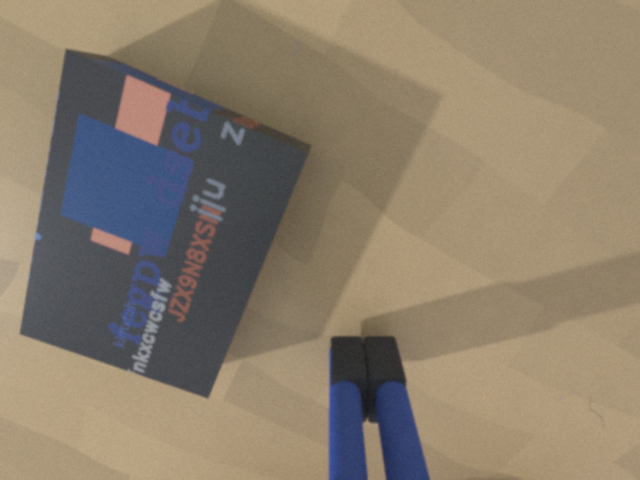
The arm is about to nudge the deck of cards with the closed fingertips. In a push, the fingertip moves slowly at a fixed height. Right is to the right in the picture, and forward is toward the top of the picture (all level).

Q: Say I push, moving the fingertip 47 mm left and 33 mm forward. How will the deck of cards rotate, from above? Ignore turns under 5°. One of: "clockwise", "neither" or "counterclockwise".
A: neither

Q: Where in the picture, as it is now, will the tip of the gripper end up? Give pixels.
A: (216, 268)
